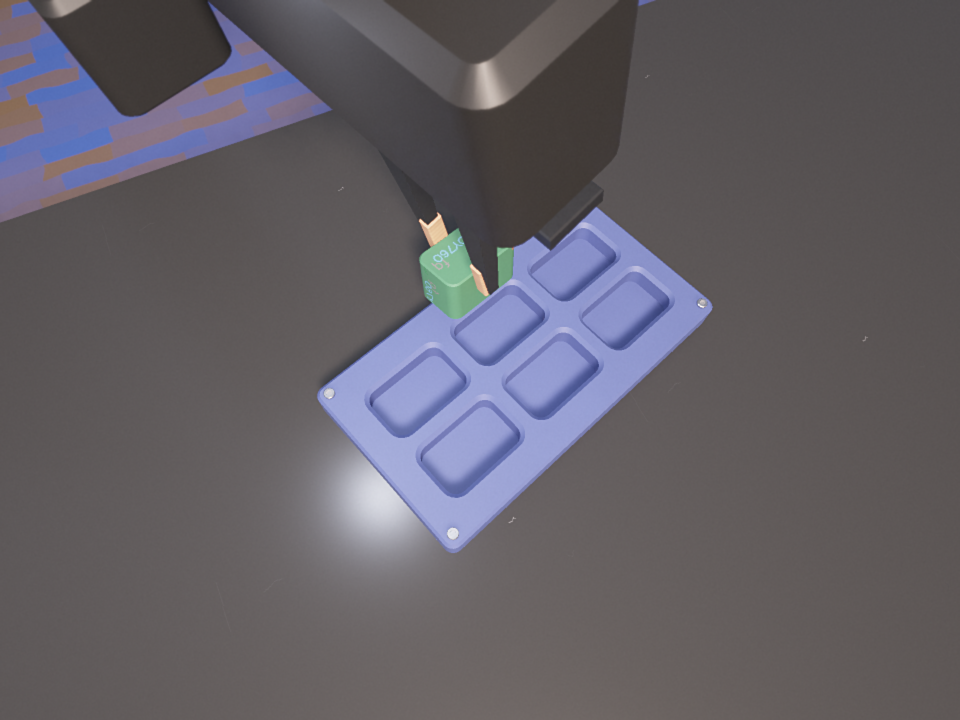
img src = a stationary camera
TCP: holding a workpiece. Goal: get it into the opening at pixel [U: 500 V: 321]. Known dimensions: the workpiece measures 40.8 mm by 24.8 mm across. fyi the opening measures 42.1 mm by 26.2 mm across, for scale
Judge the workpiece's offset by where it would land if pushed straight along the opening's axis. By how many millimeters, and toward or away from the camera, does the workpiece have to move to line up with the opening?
16.0 mm toward the camera.
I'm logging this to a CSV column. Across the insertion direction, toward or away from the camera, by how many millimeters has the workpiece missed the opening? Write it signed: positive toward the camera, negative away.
-16.0
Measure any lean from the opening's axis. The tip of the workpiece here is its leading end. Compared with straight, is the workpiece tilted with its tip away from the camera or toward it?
It's tilted with its tip toward the camera.
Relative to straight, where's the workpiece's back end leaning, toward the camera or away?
It's leaning away from the camera.
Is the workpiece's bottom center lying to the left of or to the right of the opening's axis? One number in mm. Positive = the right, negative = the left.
-16.1
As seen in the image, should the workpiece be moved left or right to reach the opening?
Right
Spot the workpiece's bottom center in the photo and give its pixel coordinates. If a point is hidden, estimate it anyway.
(468, 284)
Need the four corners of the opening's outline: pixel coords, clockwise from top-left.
(449, 329), (512, 278), (550, 313), (486, 366)
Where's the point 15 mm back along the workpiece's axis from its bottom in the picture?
(468, 263)
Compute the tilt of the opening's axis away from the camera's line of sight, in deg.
28
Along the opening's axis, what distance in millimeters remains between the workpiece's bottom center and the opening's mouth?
6.0 mm
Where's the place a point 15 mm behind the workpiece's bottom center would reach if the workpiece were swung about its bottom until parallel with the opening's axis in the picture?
(469, 267)
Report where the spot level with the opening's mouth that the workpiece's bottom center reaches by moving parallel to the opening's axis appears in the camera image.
(468, 290)
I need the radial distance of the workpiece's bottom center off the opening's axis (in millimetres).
22.7
